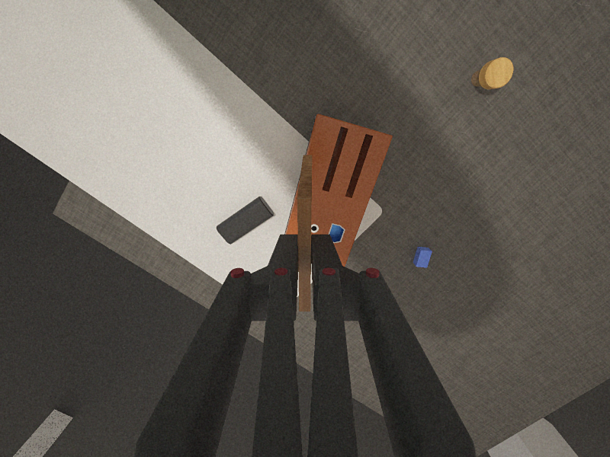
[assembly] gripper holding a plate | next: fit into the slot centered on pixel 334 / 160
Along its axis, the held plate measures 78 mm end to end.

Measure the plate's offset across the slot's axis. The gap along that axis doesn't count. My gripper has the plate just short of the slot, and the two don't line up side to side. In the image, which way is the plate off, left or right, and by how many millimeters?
Left, 27.7 mm

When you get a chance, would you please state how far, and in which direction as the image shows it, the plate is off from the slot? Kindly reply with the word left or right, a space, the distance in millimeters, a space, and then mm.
left 27.7 mm

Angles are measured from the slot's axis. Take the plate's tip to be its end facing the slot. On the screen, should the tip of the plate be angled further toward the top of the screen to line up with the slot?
No

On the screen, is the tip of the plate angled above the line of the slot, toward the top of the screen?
Yes

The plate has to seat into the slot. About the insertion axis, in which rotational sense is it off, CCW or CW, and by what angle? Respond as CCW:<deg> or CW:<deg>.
CCW:15

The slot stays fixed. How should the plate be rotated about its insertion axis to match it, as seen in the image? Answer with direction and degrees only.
clockwise 15 degrees

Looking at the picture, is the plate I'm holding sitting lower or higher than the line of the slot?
lower

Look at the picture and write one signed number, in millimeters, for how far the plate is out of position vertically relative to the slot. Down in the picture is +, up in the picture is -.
+15.6 mm

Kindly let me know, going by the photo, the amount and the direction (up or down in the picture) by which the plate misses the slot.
Down, 15.6 mm
